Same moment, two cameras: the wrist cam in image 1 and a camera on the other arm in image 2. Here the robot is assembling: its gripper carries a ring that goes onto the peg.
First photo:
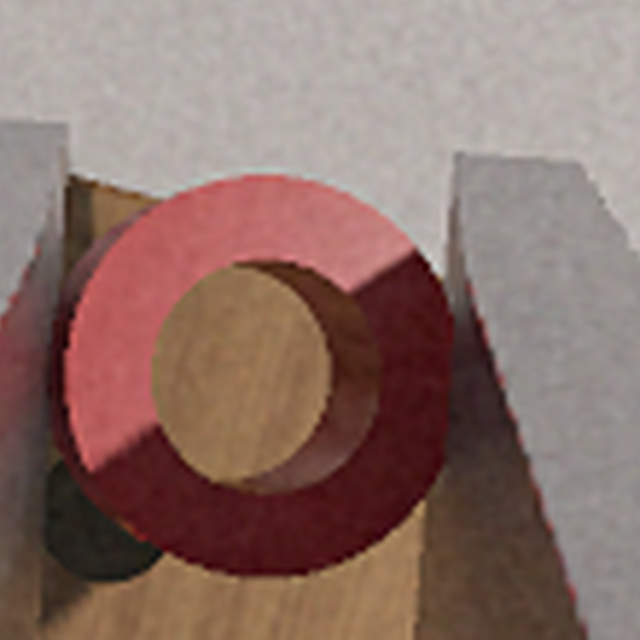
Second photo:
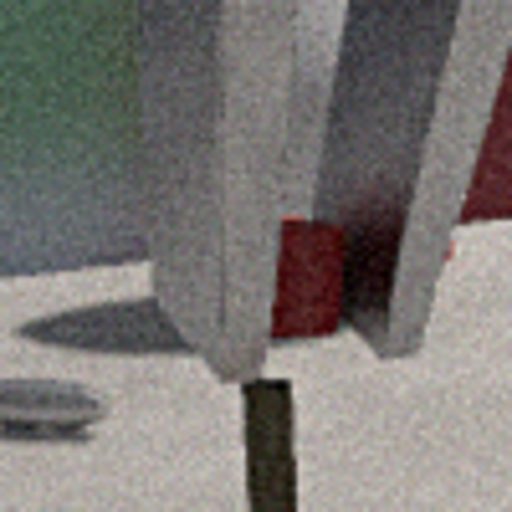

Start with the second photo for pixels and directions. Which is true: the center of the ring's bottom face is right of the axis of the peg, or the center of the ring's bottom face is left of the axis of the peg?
right

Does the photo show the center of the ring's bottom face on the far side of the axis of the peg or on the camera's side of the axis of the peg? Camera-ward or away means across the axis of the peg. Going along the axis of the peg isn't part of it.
far side

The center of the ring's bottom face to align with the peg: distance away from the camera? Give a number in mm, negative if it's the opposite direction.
-8

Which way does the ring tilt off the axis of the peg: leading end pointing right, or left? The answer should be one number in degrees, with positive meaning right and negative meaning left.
-6.7

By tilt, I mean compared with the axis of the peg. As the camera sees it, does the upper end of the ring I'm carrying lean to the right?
Yes

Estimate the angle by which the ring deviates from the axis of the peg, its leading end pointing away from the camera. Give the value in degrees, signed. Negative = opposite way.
-3.0

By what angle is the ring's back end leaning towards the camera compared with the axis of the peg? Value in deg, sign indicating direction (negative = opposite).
-3.0
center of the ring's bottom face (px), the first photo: (224, 372)
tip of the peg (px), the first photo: (107, 512)
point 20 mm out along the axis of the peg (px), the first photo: (87, 530)
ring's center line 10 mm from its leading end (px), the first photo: (255, 374)
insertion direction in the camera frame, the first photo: [0.02, 0.14, 0.99]
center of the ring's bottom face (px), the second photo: (276, 328)
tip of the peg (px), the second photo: (266, 384)
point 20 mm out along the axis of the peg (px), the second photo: (259, 217)
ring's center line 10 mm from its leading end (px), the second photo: (282, 247)
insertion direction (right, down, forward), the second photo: [0.02, 0.97, 0.25]
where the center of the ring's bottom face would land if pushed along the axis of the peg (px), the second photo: (278, 369)
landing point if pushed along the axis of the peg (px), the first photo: (224, 372)

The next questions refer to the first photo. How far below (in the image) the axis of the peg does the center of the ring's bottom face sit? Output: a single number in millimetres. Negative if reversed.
-6

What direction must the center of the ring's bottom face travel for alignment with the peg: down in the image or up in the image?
down
